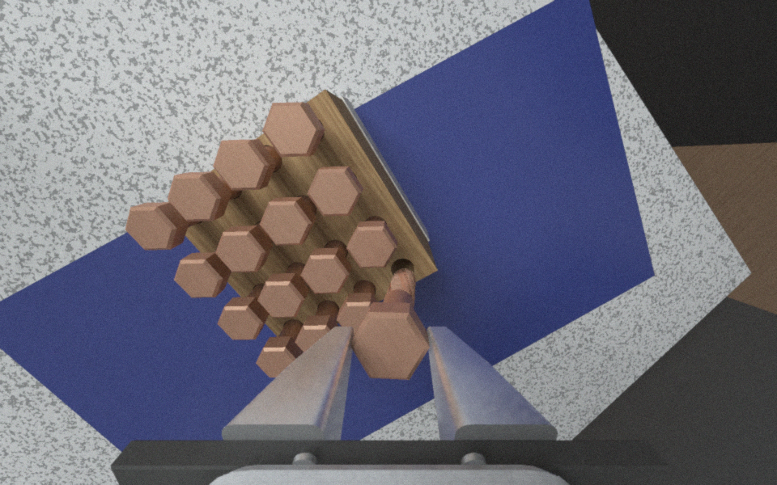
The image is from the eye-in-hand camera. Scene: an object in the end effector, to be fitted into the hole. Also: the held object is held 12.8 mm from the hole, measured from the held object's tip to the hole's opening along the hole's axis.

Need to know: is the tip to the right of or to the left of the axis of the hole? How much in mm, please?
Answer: 0 mm

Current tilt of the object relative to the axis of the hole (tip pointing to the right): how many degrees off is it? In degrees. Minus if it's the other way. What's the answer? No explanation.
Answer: 5

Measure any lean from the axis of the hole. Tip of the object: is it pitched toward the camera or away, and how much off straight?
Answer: Away, 14°

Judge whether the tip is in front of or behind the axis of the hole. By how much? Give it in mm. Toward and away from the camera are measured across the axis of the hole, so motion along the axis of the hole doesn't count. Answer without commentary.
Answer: Behind, 2 mm
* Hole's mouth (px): [402, 269]
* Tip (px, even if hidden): [404, 279]
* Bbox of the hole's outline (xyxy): [390, 258, 414, 279]
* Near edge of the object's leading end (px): [403, 269]
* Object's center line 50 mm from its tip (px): [398, 304]
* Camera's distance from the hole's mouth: 21.1 cm
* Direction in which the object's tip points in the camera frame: [0.10, -0.12, 0.99]
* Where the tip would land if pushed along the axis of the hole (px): [403, 271]
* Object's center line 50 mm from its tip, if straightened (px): [408, 325]
